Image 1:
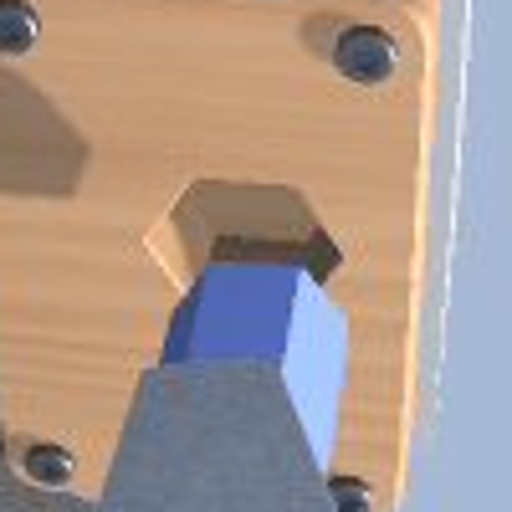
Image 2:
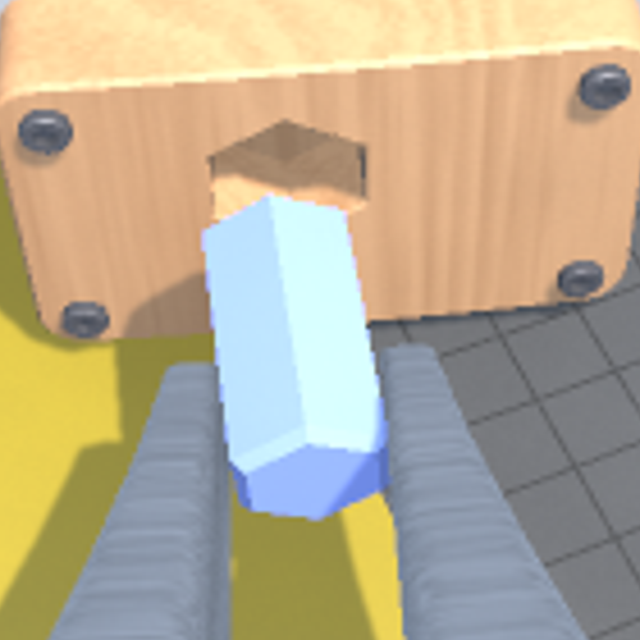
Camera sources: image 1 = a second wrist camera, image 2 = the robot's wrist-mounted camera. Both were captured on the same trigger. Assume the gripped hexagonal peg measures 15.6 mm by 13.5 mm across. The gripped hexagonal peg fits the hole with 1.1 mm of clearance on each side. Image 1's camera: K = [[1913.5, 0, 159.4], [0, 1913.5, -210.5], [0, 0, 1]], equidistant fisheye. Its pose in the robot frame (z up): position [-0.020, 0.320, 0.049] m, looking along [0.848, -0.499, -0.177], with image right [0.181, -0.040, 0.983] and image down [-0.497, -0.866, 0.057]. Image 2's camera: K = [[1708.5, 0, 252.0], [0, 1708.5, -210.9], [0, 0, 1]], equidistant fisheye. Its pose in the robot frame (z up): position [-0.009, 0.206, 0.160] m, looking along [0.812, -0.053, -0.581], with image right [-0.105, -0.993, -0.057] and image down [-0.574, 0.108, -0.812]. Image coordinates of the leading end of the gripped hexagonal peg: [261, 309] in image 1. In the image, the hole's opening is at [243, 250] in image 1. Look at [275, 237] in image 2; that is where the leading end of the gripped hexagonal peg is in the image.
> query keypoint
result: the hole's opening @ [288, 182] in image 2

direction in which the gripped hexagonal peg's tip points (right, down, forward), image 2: [-0.11, -0.57, 0.81]
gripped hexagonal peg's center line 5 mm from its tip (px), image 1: [253, 351]
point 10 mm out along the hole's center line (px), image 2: [294, 257]
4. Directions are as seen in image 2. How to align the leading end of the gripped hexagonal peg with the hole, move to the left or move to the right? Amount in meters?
0.0017 m right
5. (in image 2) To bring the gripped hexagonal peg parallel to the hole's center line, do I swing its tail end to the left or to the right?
left
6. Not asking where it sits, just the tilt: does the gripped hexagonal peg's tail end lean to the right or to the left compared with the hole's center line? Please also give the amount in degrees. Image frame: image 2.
3° right
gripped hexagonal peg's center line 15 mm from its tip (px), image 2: [295, 362]
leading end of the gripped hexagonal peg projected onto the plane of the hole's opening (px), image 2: [269, 163]
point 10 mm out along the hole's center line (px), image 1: [226, 322]
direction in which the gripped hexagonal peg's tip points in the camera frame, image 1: [0.18, -0.50, 0.85]
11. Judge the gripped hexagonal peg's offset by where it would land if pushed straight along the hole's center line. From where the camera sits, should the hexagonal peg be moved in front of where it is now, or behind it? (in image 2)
behind
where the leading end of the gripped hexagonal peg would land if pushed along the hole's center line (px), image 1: [276, 238]
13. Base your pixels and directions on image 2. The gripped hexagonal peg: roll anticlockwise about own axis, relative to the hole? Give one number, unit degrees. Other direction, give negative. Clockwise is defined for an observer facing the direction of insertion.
3
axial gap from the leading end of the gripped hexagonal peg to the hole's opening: 0.0098 m
